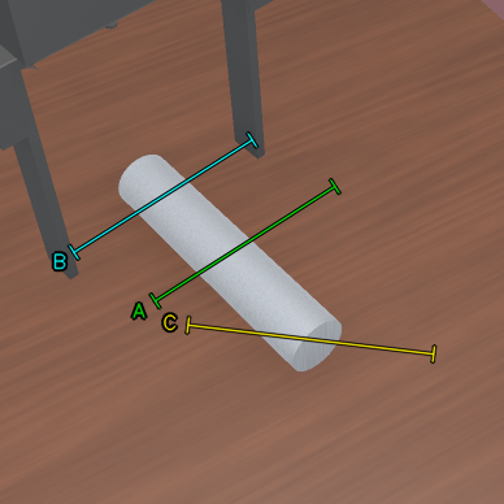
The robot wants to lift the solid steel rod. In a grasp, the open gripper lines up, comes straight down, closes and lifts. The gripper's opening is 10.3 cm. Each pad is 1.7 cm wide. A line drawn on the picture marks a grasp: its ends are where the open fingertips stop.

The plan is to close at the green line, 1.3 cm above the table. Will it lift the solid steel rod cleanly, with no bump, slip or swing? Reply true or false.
true
